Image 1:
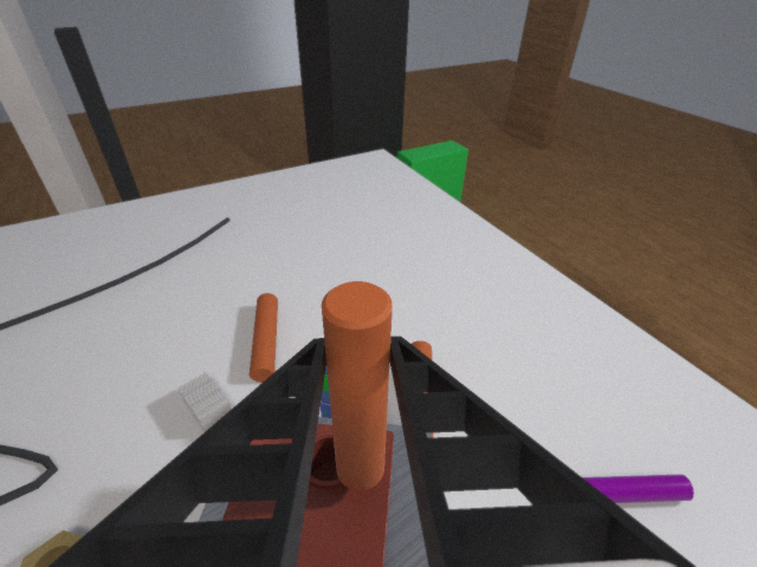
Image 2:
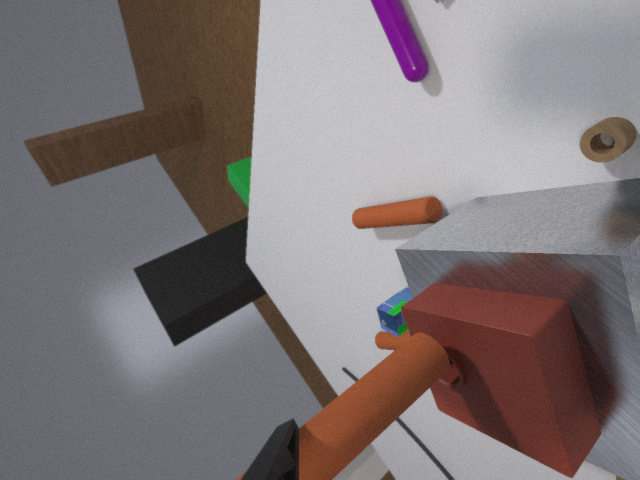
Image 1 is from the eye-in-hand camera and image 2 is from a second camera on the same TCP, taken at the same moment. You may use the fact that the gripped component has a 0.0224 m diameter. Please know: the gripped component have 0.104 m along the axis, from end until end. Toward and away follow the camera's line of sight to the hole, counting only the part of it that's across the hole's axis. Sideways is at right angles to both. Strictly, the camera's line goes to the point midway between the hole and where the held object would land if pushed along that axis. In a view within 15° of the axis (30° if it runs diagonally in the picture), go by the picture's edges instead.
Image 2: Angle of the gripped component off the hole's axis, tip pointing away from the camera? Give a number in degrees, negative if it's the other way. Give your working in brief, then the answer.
If it were straight, the gripped component would be seen about 59° from end-on
It's seen about 59° from end-on
Its tail end leans 59 - 59 = 0°
Final answer: 0
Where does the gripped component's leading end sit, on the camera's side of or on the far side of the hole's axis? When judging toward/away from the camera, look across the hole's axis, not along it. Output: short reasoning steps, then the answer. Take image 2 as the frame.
Image 2: tip at [432, 350], hole at [439, 366]
Image 1: tip at [360, 468], hole at [328, 457]
Let g be the gap along the axis, d the offset away from image 2's camera, and s the offset downward in image 2
s ≈ -7.7 mm
In image 2 it looks -2.5 mm out along the axis: 0.86 g + 0.51 d + 0.01 s = -2.5
In image 1 it looks -7.1 mm out along the axis: 0.49 g + 0.8 d - 0.36 s = -7.1
Solving: g = 7.1 mm, d = -16.7 mm
Final answer: camera's side
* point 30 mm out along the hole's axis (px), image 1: [324, 422]
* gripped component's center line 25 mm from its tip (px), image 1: [359, 438]
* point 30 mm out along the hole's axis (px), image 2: [401, 401]
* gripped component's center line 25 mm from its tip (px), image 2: [397, 381]
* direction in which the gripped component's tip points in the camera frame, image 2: [0.78, -0.42, 0.45]
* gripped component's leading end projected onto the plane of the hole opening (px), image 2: [441, 342]
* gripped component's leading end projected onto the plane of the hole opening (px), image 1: [360, 475]
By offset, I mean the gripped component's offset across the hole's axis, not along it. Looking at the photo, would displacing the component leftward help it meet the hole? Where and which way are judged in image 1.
Yes
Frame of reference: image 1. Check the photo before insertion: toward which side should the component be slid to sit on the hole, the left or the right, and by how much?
The left, 14.7 mm
